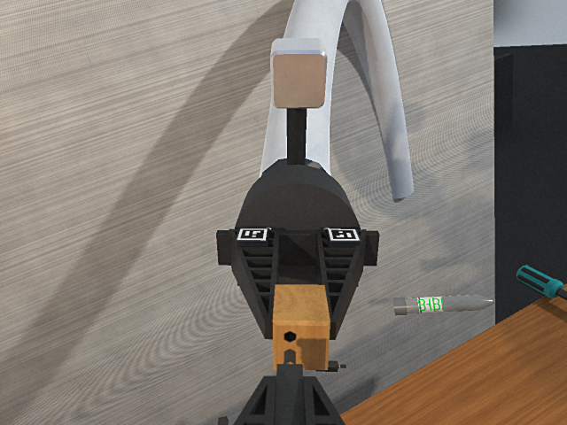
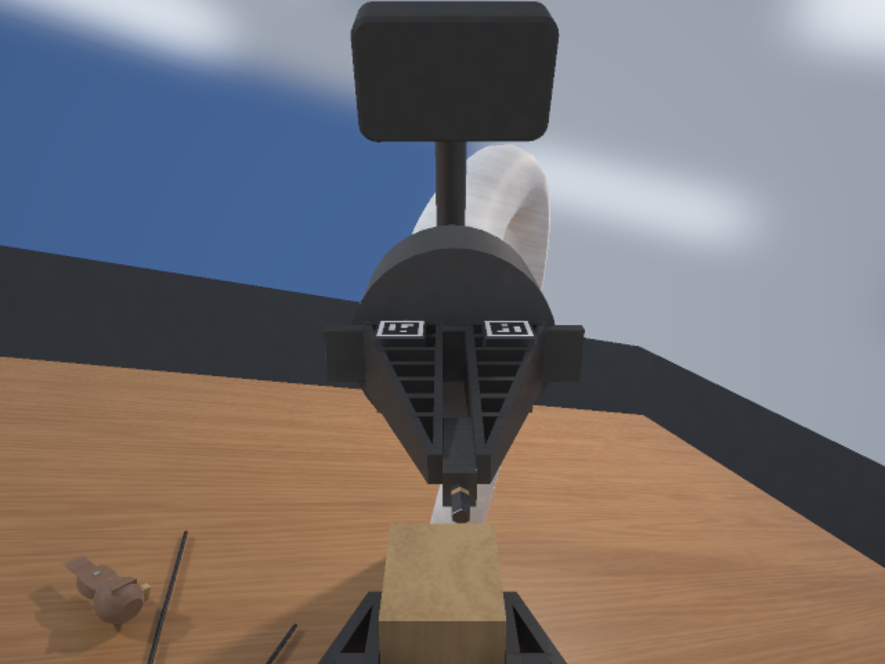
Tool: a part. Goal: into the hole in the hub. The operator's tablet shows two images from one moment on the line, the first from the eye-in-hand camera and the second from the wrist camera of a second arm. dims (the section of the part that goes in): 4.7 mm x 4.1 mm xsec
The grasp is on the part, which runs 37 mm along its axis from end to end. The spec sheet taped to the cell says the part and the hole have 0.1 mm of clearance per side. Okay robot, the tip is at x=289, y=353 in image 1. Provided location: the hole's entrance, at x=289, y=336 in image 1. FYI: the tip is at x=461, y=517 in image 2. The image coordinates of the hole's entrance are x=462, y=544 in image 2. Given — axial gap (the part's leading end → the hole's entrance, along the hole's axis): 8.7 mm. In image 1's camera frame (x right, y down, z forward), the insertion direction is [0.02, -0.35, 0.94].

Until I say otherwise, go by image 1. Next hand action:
It's lined up and straight, so guide it straight in.
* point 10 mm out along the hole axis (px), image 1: x=289, y=356
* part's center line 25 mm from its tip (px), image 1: x=289, y=414
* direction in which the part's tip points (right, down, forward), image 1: [0.02, -0.35, 0.94]
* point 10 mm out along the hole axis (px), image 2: x=460, y=513
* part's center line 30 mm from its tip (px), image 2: x=457, y=446
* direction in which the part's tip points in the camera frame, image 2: [0.00, 0.35, -0.94]
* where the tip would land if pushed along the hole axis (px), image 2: x=462, y=544
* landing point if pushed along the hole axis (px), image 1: x=289, y=336
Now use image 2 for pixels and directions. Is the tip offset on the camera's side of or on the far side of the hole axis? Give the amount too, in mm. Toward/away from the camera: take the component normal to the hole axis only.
0.0 mm
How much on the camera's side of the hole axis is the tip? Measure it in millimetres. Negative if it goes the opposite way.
0.0
